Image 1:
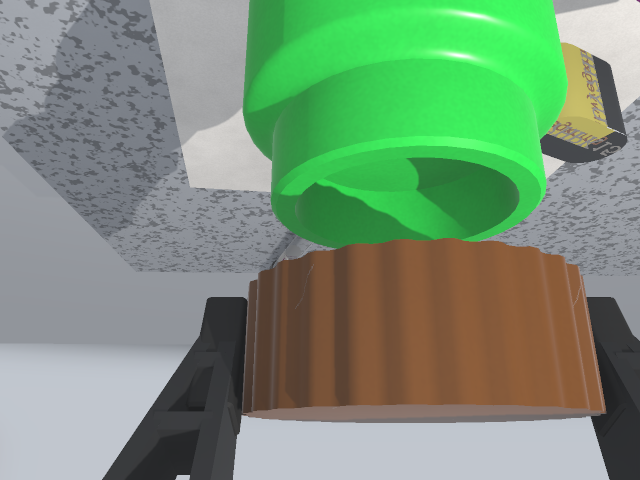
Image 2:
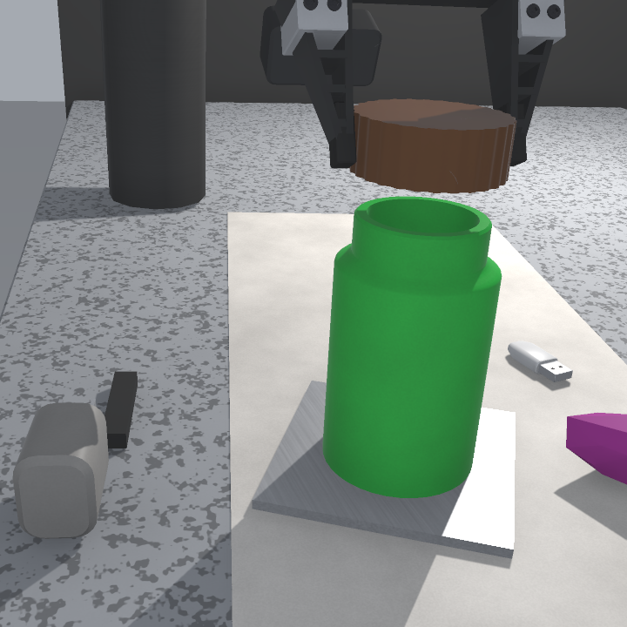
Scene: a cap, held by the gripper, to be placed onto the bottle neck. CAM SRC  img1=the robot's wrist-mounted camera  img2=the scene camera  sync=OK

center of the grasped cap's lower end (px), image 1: (408, 294)
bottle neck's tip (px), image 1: (404, 211)
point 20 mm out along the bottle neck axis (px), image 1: (410, 315)
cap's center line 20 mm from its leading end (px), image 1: (414, 411)
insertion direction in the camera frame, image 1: [0.00, -0.94, 0.35]
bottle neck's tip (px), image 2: (422, 214)
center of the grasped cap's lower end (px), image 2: (427, 171)
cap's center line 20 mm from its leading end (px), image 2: (433, 115)
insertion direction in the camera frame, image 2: [-0.05, 0.91, 0.41]
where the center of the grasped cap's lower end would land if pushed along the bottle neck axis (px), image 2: (422, 215)
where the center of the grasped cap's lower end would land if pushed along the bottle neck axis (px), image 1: (403, 211)

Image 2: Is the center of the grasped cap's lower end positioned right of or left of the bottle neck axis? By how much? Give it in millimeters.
left, 0.1 mm

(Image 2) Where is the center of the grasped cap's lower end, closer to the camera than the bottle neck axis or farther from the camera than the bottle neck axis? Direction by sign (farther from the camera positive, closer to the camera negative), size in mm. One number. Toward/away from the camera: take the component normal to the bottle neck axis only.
-0.2

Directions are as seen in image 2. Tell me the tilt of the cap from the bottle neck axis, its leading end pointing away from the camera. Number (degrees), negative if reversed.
0

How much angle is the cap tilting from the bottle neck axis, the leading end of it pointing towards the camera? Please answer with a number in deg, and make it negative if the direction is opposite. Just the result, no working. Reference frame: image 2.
0

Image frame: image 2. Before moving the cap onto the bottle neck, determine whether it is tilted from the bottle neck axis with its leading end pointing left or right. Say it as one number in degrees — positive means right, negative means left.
0

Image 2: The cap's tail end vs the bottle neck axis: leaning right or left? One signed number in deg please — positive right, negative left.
0
